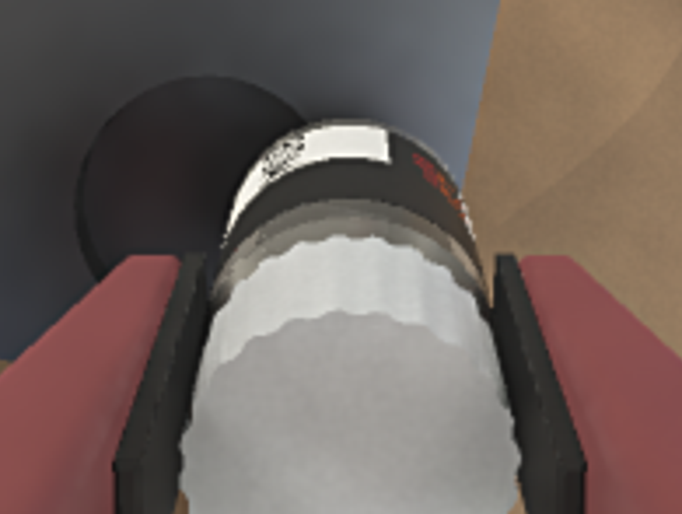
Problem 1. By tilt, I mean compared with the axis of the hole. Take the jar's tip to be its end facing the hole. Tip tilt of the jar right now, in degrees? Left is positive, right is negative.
-5°
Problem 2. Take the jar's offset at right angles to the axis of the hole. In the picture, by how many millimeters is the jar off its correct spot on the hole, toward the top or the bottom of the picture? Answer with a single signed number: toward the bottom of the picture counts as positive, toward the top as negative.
+1.7 mm
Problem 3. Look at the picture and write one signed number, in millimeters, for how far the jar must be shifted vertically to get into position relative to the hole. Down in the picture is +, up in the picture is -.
-1.7 mm
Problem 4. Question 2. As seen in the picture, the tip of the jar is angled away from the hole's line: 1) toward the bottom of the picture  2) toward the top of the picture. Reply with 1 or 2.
2
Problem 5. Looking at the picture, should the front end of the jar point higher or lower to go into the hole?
lower
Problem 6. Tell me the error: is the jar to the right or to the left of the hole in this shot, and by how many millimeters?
To the right, 14.7 millimeters
